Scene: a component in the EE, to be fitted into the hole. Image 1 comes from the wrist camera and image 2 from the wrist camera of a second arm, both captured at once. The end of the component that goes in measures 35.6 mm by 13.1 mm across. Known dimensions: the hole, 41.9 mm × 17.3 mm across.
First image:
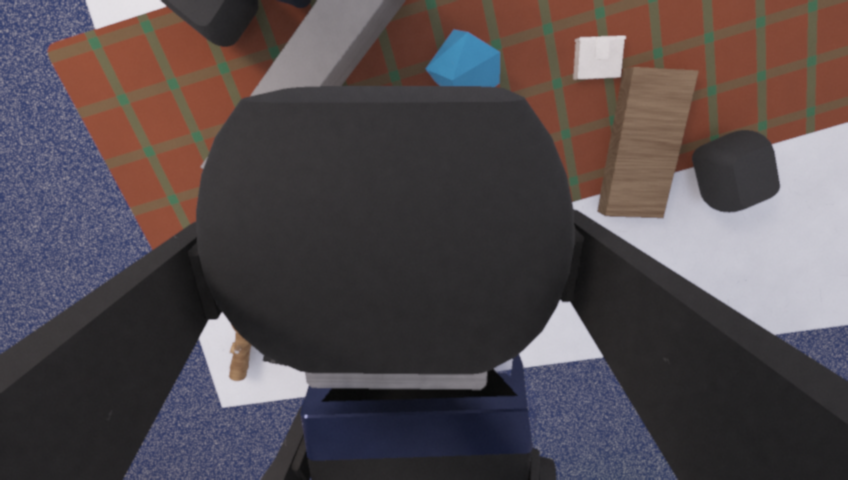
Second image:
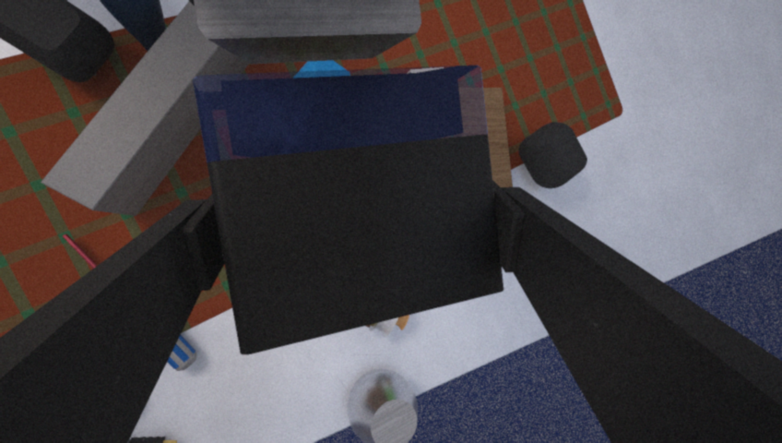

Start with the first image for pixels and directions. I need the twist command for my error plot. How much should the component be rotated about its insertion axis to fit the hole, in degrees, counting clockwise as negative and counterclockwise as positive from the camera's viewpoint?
3°
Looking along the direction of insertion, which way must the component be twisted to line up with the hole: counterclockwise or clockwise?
counterclockwise
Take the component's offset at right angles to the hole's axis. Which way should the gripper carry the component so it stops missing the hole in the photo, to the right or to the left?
It should carry it to the right.
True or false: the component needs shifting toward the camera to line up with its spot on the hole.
False
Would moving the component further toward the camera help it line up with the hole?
No
